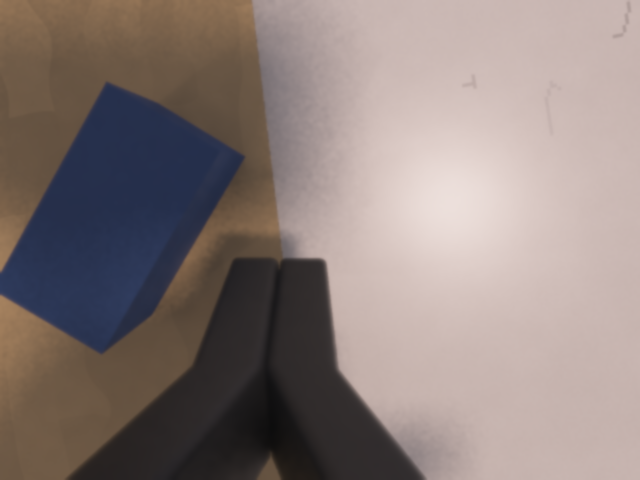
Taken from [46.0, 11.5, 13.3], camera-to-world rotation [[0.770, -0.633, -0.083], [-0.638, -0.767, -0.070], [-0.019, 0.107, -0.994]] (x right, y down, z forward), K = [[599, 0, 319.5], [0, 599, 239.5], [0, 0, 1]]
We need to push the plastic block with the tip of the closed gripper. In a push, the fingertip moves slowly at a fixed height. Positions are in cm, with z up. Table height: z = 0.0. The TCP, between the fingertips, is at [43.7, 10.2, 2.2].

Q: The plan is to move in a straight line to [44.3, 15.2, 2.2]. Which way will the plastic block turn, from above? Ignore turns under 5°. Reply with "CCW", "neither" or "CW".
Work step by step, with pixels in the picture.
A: The push goes from [281, 306] to [132, 80].
In the picture, it goes mostly up.
The center of mass is at [132, 215]. Projected to the push's height, it's at [121, 217].
The push's line passes right of the center of mass.
Pushing up, right of the center of mass, turns it counterclockwise.
Answer: CCW

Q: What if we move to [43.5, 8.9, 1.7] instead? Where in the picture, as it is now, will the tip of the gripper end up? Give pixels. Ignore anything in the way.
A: [317, 357]
